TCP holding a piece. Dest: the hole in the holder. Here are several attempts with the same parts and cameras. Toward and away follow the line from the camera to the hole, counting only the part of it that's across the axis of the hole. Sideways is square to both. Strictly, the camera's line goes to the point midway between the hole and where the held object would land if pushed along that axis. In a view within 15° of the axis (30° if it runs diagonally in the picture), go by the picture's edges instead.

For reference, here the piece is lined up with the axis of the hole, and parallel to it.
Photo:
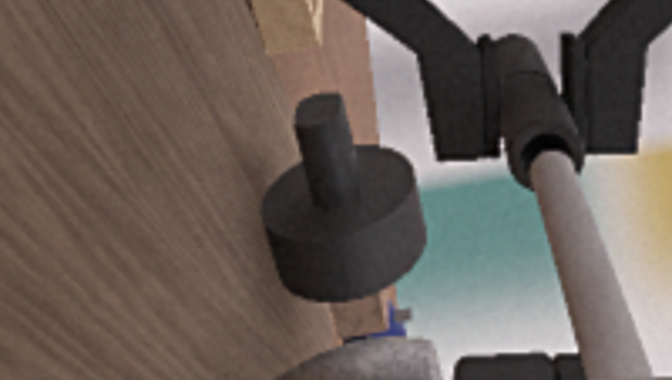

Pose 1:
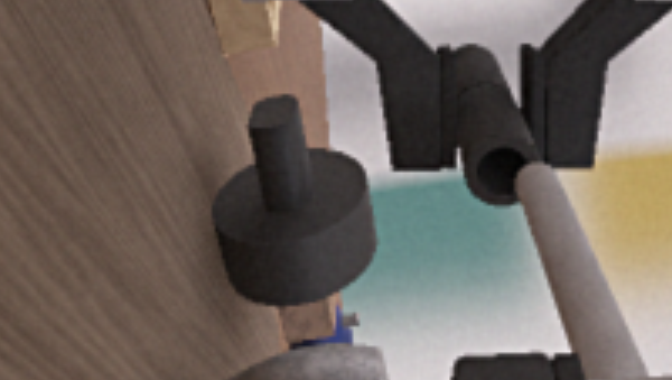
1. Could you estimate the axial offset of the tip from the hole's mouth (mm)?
5 mm

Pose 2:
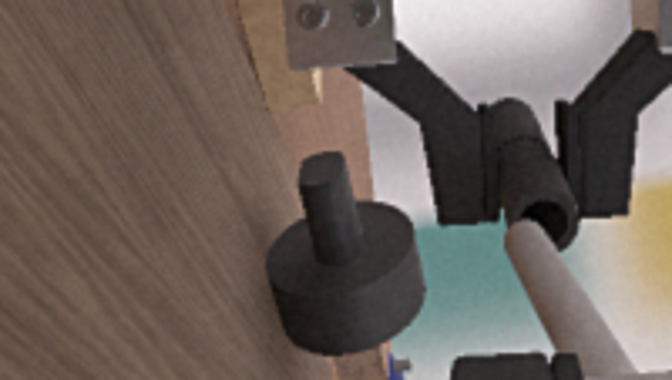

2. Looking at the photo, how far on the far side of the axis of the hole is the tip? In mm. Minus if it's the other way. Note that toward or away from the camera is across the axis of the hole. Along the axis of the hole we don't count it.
-3

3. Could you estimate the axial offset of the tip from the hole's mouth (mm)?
10 mm

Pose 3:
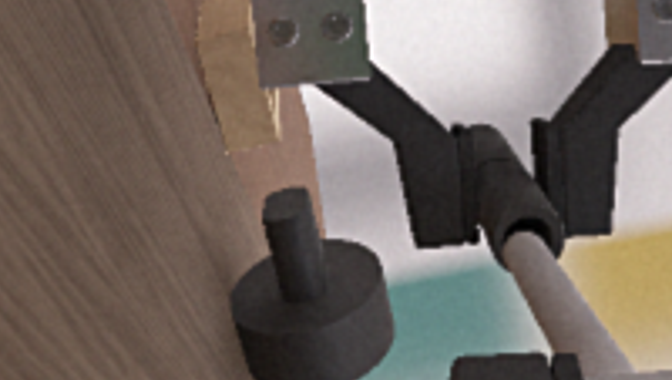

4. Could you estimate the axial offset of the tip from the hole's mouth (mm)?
4 mm

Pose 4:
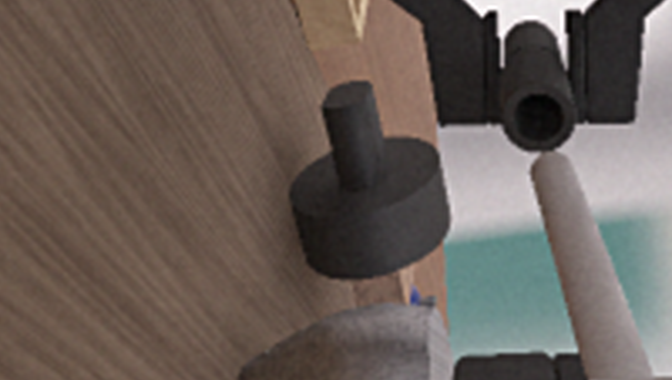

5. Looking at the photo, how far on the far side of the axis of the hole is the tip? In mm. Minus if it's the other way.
5

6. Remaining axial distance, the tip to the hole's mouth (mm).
Hard to tell from nearly end-on: probably 6 to 22 mm. A look from the side would help.

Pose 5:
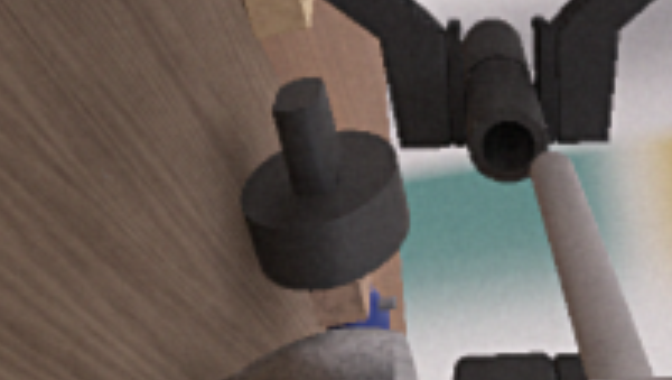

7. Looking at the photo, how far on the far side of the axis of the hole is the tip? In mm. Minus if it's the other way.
4

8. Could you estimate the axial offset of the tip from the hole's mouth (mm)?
1 mm

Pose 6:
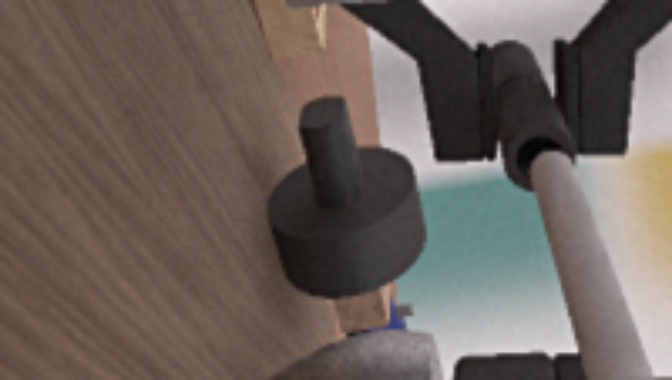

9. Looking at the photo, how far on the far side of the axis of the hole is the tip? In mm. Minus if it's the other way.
-3

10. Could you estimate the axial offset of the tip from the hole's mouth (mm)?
13 mm

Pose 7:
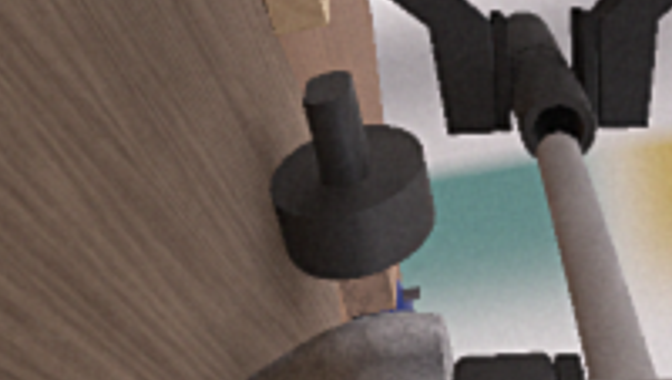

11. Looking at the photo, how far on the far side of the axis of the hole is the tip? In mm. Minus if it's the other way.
0

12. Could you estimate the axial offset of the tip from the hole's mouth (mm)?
7 mm
